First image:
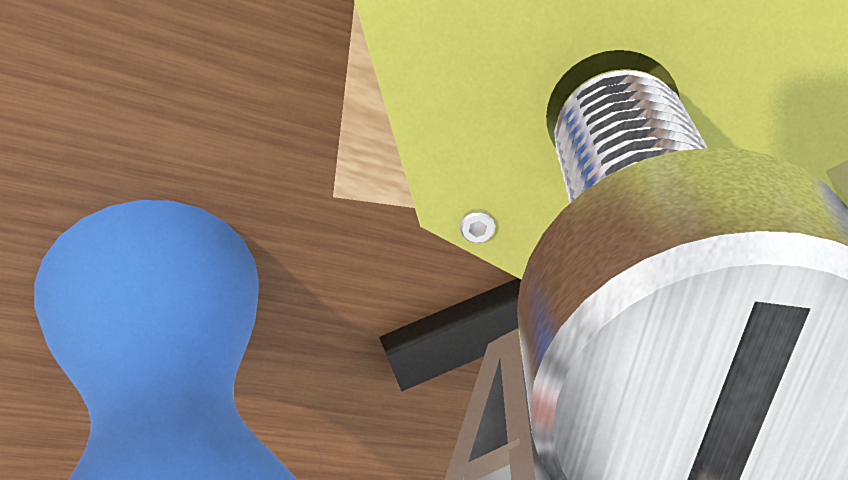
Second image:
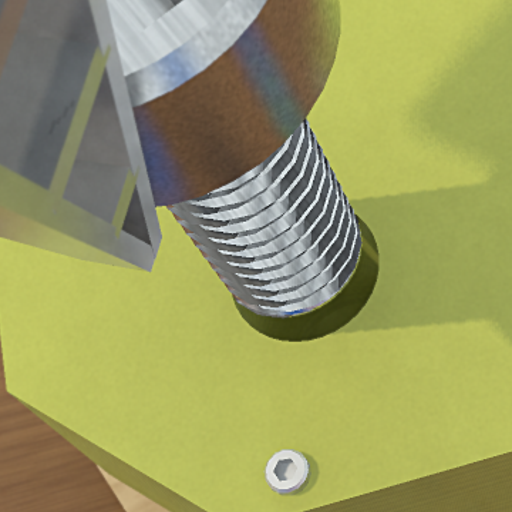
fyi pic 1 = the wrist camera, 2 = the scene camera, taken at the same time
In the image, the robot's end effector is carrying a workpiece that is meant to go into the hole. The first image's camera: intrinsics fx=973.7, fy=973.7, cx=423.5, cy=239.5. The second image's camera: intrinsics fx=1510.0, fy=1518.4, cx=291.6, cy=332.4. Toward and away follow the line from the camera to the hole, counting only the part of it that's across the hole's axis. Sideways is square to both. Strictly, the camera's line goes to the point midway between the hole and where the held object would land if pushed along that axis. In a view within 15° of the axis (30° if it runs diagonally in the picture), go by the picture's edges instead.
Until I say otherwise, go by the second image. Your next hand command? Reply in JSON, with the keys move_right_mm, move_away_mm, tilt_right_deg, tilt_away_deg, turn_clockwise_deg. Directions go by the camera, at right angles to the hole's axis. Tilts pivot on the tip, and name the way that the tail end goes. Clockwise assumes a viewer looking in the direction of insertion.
{"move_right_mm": 0.0, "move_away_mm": 0.0, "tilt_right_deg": 0, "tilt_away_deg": 0, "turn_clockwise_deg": 0}
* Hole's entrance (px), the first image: (613, 114)
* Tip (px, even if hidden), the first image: (618, 128)
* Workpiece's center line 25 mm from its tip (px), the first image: (649, 204)
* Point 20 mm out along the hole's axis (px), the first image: (635, 169)
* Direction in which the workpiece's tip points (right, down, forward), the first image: [0.01, -0.50, 0.87]
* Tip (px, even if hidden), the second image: (292, 252)
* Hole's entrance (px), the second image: (303, 270)
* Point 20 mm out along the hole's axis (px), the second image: (260, 200)
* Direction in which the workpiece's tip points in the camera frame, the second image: [0.27, 0.39, 0.88]
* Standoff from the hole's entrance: 6 mm
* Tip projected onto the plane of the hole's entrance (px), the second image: (303, 270)
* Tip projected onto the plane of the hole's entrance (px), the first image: (612, 113)
